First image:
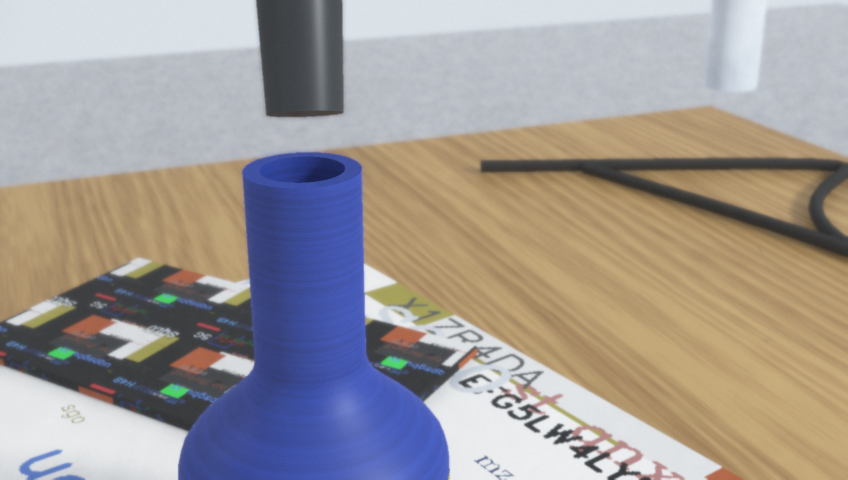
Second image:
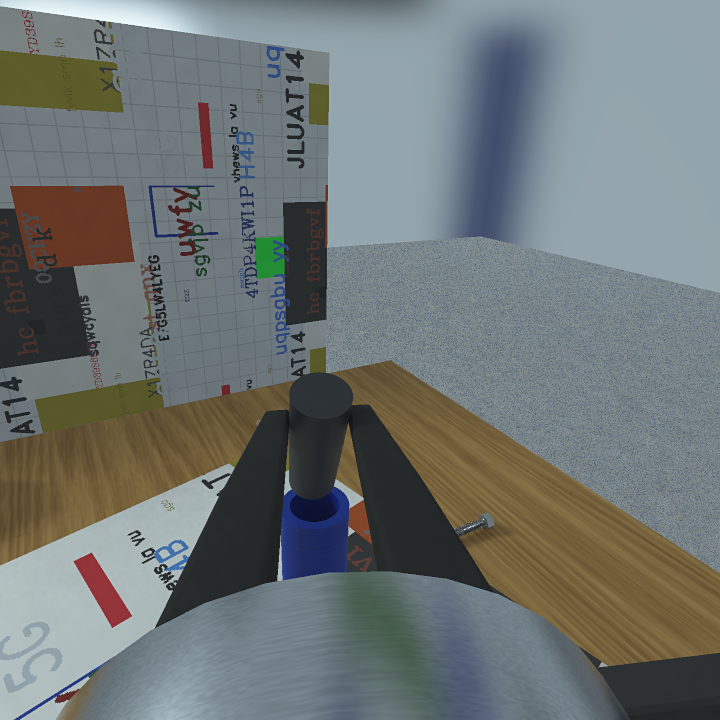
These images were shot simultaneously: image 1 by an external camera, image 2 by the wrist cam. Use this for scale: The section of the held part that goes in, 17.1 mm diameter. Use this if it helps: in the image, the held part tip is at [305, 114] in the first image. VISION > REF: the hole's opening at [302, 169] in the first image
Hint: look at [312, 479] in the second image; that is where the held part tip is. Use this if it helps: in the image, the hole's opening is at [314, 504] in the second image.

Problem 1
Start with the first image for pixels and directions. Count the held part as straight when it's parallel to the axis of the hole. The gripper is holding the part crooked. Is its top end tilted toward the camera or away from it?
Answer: away
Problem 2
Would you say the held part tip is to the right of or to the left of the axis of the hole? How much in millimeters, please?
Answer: 1.0 mm right
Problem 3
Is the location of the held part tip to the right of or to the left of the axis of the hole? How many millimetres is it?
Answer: 1.0 mm right
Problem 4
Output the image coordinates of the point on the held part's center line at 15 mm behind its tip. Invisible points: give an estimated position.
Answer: [301, 38]
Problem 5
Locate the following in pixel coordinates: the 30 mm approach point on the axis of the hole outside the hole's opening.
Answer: [295, 20]
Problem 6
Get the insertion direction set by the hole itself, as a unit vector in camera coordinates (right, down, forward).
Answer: [0.00, 0.93, 0.37]
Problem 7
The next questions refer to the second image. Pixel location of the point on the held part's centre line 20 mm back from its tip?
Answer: [316, 442]
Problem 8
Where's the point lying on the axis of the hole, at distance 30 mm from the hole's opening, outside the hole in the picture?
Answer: [314, 431]
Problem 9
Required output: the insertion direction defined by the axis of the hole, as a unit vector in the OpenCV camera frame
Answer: [-0.04, 0.92, 0.40]
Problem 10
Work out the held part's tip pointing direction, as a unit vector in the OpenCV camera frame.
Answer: [-0.13, 0.73, 0.67]
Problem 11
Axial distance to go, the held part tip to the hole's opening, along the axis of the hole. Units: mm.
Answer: 11.3 mm
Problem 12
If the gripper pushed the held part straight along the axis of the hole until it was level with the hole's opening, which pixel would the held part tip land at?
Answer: [312, 505]
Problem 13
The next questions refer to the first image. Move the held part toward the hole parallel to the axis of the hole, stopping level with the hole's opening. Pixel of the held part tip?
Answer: [307, 168]
